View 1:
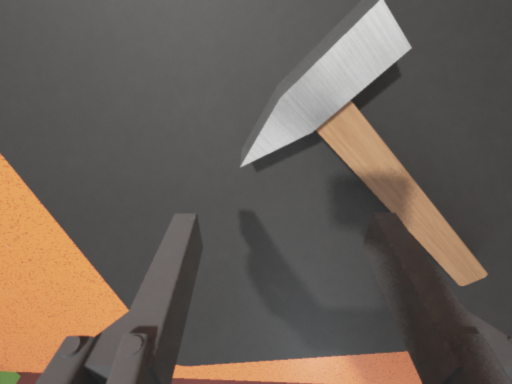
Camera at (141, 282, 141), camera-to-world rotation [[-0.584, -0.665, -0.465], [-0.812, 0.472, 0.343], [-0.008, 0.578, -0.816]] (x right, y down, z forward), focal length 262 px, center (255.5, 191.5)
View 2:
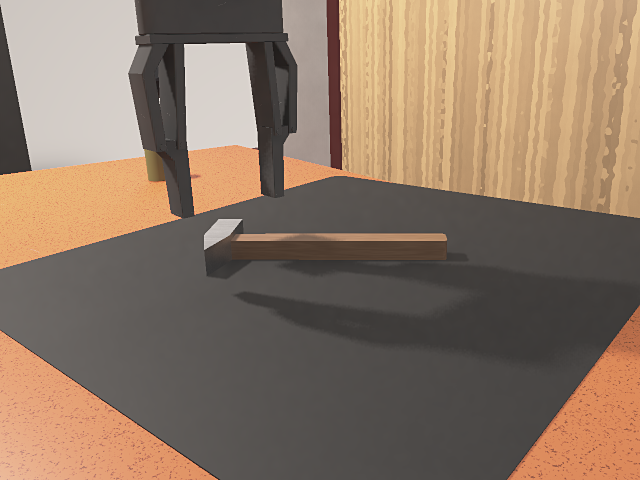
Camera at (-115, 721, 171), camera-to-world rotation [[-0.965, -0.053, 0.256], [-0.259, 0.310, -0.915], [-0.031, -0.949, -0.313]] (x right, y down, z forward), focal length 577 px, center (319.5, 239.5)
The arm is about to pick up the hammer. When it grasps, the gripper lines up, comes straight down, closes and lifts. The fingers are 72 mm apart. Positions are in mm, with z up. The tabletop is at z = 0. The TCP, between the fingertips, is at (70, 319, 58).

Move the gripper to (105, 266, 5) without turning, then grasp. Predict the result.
It's held firmly, and lifts cleanly.
